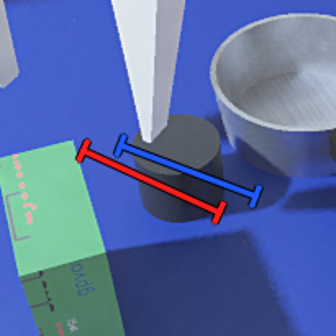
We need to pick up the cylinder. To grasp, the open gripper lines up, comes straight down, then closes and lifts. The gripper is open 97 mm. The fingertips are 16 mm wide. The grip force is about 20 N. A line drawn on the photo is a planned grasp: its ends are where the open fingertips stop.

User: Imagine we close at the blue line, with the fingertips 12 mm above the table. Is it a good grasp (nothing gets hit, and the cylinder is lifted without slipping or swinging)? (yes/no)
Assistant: yes
